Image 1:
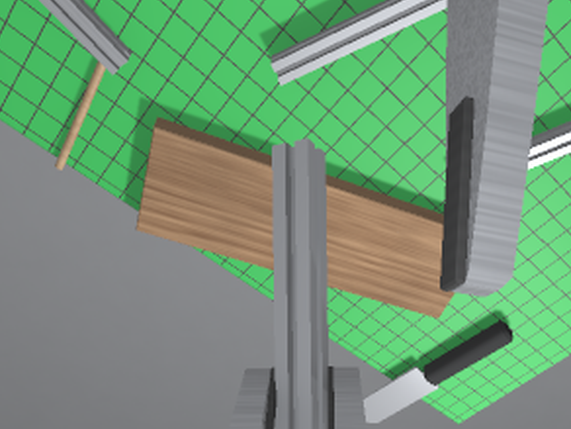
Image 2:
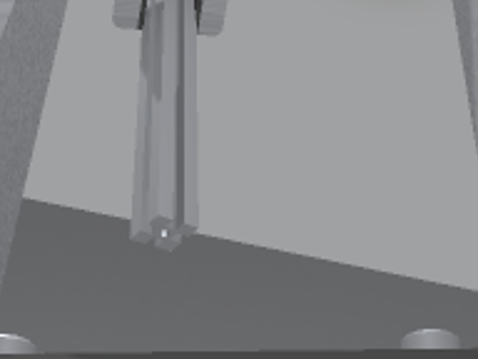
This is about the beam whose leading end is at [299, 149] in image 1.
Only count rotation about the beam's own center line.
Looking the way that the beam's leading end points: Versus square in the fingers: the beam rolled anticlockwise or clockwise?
Anticlockwise
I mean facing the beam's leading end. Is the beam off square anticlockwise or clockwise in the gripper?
Clockwise
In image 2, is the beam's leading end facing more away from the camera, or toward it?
Toward
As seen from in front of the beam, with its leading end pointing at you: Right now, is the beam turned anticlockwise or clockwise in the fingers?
Clockwise
